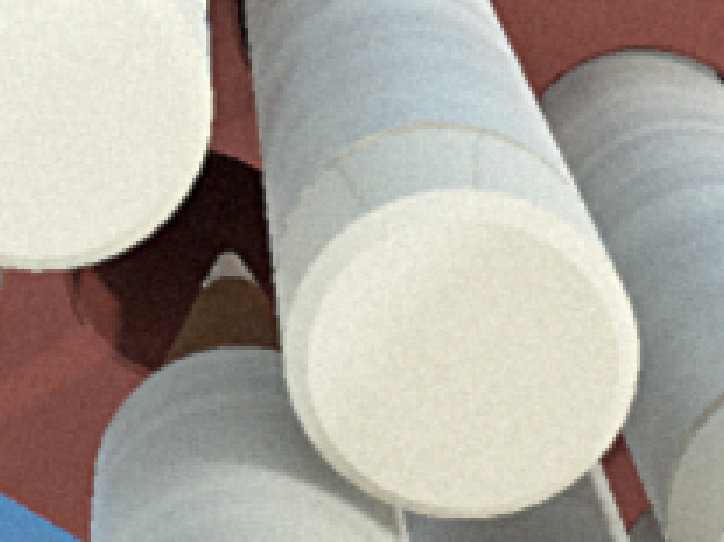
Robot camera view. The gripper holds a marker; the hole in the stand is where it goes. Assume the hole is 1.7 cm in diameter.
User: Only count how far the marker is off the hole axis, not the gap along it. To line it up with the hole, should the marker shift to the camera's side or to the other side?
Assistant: the other side
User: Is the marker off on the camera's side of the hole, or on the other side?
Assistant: the camera's side
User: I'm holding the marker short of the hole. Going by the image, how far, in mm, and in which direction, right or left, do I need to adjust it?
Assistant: 3 mm, left
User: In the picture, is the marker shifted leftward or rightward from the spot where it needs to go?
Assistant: It's shifted rightward.
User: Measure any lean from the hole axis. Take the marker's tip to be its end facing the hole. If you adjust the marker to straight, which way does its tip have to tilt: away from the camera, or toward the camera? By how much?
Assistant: Toward the camera, 2.4 degrees
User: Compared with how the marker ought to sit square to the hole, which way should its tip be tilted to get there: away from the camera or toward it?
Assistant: Toward it
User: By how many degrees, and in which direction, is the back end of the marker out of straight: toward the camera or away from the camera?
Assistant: 2.4°, toward the camera
